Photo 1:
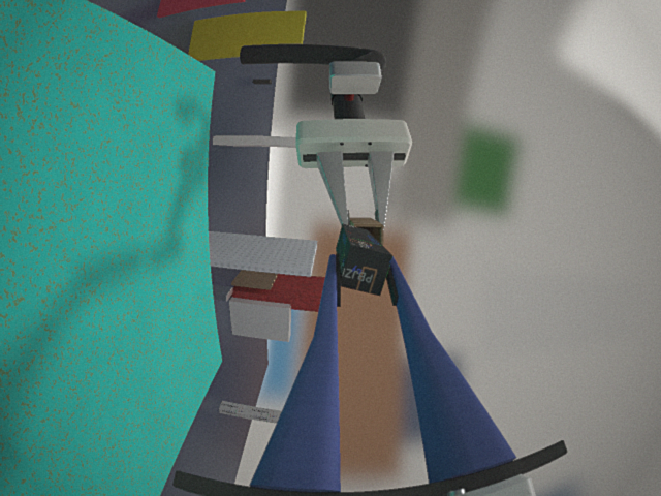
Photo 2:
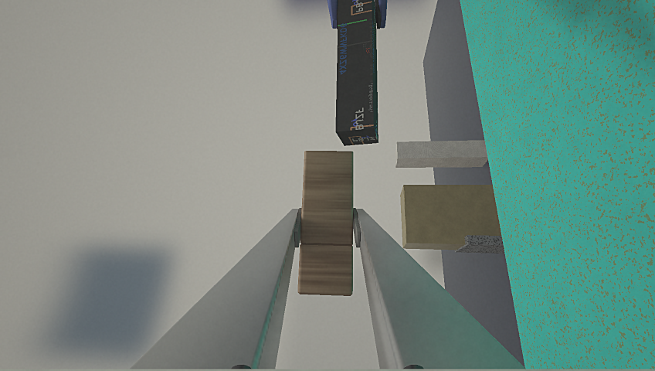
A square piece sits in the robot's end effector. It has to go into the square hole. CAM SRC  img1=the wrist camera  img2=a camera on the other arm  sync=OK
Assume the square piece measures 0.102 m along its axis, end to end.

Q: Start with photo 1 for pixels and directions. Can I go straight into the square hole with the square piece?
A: No. Twist the square piece 15° counterclockwise, as seen from its rear end. Shift the square piece 17.1 mm right and 2.3 mm down in the image. Then slide it straight in.
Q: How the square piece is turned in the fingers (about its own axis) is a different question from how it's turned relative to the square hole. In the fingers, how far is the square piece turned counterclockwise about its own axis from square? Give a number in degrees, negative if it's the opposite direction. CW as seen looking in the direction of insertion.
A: -15
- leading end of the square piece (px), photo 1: (351, 239)
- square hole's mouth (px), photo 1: (368, 239)
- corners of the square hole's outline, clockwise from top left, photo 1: (356, 227), (381, 227), (380, 251), (356, 251)
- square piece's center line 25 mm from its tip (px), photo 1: (353, 244)
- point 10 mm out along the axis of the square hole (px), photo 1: (370, 241)
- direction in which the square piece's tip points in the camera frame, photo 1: [0.00, -0.19, 0.98]
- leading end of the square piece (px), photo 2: (357, 137)
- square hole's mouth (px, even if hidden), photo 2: (329, 159)
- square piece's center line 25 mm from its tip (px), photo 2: (357, 101)
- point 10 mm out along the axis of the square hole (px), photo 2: (329, 143)
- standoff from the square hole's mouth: 13.3 mm
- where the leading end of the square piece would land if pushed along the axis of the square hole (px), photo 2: (357, 158)
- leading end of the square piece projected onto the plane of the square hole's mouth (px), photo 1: (350, 236)
